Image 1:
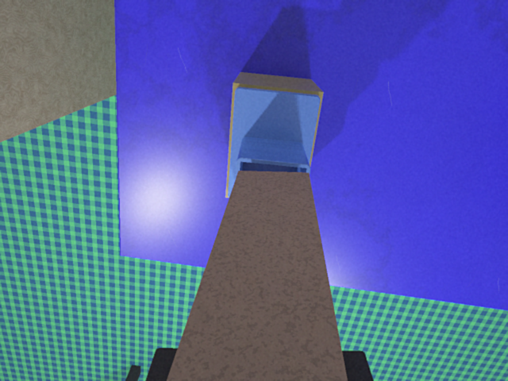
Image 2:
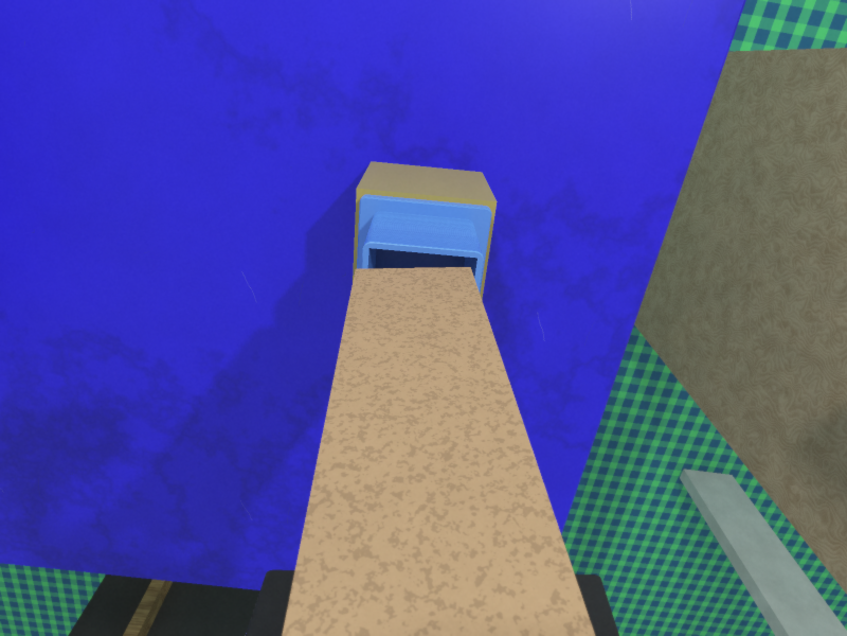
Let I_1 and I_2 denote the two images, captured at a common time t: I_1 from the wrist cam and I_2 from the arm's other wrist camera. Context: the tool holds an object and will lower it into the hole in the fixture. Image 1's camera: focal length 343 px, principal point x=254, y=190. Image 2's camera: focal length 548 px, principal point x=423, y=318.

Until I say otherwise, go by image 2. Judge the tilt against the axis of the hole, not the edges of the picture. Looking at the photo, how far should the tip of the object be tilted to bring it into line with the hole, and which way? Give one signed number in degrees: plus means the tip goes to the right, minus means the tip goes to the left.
3°
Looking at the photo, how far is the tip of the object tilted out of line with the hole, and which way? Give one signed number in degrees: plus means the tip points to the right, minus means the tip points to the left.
-3°
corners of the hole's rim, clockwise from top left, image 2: x=369, y=248, x=477, y=258, x=464, y=353, x=363, y=344
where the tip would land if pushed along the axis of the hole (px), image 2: x=414, y=304
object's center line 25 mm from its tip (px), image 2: x=415, y=352
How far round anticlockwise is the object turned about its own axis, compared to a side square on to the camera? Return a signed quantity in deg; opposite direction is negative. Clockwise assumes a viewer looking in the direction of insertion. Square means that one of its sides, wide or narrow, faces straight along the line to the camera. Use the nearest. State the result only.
-2
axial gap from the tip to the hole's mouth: 14.0 mm
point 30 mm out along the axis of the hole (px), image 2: x=417, y=337
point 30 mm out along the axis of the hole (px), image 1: x=270, y=217
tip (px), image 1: x=272, y=203
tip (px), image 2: x=413, y=319
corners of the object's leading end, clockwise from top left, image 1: x=238, y=170, x=309, y=172, x=304, y=233, x=239, y=231
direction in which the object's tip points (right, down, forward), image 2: [-0.04, -0.43, 0.90]
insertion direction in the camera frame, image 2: [0.00, -0.42, 0.91]
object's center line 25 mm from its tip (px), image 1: x=271, y=223
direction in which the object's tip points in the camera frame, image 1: [0.08, -0.41, 0.91]
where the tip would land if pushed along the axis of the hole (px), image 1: x=272, y=193
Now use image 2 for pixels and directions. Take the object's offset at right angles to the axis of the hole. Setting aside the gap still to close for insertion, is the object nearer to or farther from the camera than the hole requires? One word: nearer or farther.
farther
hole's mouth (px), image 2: x=418, y=302
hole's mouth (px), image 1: x=269, y=194
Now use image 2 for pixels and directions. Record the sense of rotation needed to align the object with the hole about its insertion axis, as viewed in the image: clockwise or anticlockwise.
clockwise
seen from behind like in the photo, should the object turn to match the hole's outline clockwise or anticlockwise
clockwise
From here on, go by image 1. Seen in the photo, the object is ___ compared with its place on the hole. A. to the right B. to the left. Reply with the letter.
A
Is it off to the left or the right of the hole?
right
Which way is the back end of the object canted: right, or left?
It's canted left.
